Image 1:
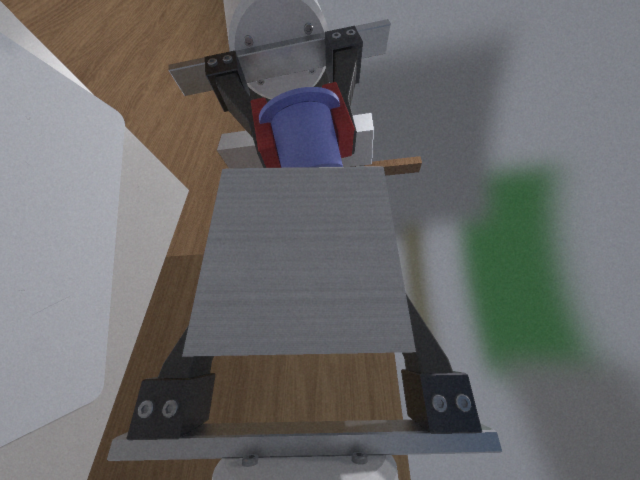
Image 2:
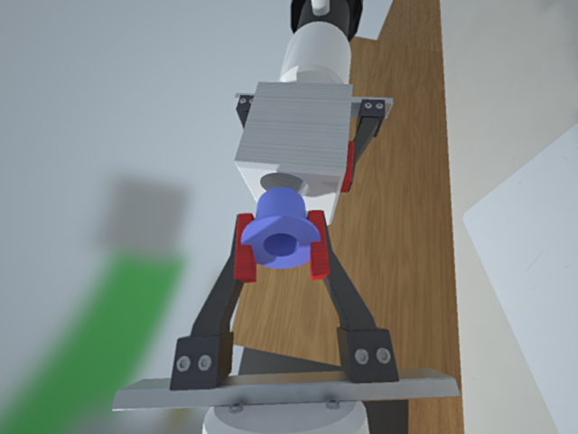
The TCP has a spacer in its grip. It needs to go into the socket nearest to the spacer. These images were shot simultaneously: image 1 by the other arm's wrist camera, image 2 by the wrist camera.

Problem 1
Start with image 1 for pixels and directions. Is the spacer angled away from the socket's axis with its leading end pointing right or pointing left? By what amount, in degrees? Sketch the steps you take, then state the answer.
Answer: Leading end at (313, 174)
20 mm back along its center line: (304, 133)
If it were straight, that would be at (313, 144)
The difference has a component of 9.0 px left
At about 2.03 px/mm, that's 9.0 / 2.03 = 4.4 mm
Its tail end leans asin(4.4 / 20) = 13° that way, so its leading end points right
Answer: 13 degrees right

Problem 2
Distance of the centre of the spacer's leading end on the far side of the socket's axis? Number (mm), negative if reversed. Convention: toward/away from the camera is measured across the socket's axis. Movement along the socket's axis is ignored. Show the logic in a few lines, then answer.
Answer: Image 1: leading end at (313, 174), socket at (313, 193)
Image 2: leading end at (281, 207), socket at (284, 186)
Let g be the gap along the axis, d the offset away from image 1's camera, and s the offset to the right in image 1
s ≈ 0.0 mm
In image 1 it looks 9.0 mm out along the axis: 0.8 g - 0.6 d = 9.0
In image 2 it looks 12.2 mm out along the axis: 0.88 g + 0.46 d + 0.11 s = 12.2
Solving: g = 12.8 mm, d = 2.1 mm
Answer: 2.1

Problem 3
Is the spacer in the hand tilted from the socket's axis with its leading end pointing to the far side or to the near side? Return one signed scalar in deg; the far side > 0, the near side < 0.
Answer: 27
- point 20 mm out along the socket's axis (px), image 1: (313, 159)
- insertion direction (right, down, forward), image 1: [0.02, 0.90, -0.43]
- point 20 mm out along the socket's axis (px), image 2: (278, 217)
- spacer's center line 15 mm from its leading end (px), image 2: (281, 225)
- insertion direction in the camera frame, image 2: [0.16, -0.92, 0.35]
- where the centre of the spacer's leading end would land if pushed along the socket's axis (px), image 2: (284, 188)
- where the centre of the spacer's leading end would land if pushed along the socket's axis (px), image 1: (313, 196)
